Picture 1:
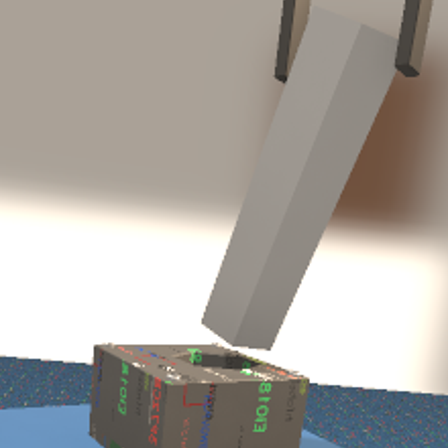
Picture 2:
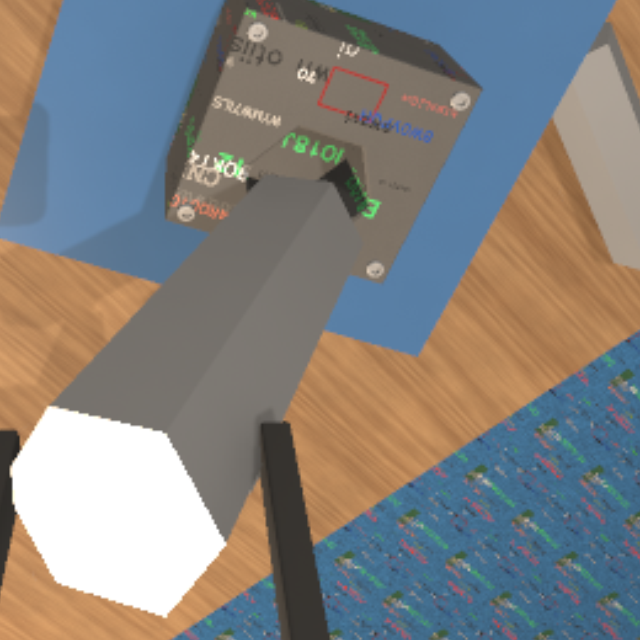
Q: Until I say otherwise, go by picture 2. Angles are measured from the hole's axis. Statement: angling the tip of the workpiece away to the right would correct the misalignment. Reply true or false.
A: false
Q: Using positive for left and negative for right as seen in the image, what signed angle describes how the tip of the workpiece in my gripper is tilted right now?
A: -18.5°
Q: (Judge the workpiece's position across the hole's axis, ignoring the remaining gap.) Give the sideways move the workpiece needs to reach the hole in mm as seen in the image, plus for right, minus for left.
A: +8 mm
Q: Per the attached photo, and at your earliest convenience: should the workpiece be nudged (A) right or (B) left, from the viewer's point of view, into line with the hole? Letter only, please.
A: A
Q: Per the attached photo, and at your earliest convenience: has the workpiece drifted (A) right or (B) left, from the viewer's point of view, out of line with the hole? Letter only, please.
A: B
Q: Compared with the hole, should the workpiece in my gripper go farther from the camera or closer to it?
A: It should go closer to the camera.
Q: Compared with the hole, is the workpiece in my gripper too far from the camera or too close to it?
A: It's too far from the camera.
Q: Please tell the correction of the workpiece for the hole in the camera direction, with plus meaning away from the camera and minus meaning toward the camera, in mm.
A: -5 mm
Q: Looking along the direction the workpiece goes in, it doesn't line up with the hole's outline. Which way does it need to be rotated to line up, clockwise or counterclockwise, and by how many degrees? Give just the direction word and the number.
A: clockwise 20.2
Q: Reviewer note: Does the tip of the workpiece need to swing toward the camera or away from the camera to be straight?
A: The tip needs to swing 14.1° toward the camera.
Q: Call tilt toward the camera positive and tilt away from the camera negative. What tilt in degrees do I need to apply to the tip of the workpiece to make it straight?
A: +14.1°
